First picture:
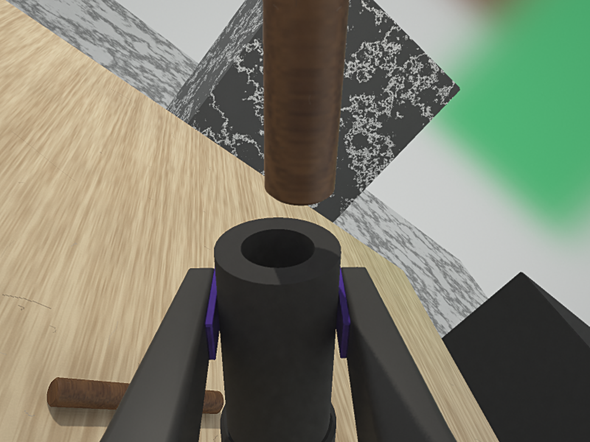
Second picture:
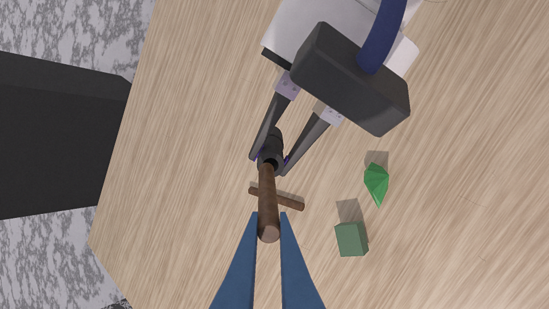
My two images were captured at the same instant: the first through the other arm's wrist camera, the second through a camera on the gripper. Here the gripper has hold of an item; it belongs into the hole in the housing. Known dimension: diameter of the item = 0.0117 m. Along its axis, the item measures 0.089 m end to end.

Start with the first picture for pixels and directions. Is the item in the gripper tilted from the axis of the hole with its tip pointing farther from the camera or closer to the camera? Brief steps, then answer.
If it were straight, the item would be seen about 65° from end-on
It's seen about 61° from end-on
Its rear end leans 65 - 61 = 4° closer to the camera, so its tip points farther from the camera
Final answer: farther
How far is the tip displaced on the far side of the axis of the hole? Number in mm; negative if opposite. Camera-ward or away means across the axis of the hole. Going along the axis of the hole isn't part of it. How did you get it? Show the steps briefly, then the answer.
The first picture: tip at (299, 190), hole at (277, 247)
The second picture: tip at (266, 169), hole at (270, 165)
Let g be the gap along the axis, d the offset away from the first picture's camera, and s the offset to the right in the first picture
s ≈ 3.6 mm
In the first picture it looks 9.4 mm out along the axis: 0.85 g + 0.52 d - 0.01 s = 9.4
In the second picture it looks -3.4 mm across the axis (right is positive): -0.54 d - 0.84 s = -3.4
Solving: g = 10.7 mm, d = 0.7 mm
Final answer: 0.7
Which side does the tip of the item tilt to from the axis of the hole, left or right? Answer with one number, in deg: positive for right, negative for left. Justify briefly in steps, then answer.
Tip at (299, 190)
20 mm back along its center line: (303, 70)
If it were straight, that would be at (301, 68)
The difference has a component of 1.6 px right
At about 6.81 px/mm, that's 1.6 / 6.81 = 0.2 mm
Its rear end leans asin(0.2 / 20) = 1° that way, so its tip points left
Final answer: -1
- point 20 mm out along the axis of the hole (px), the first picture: (277, 138)
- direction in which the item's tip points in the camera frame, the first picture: [-0.03, 0.85, 0.53]
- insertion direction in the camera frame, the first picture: [-0.01, 0.88, 0.48]
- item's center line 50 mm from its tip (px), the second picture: (267, 198)
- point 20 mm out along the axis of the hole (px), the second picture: (270, 176)
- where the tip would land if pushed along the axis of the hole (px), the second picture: (266, 163)
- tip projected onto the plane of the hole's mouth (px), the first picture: (298, 245)
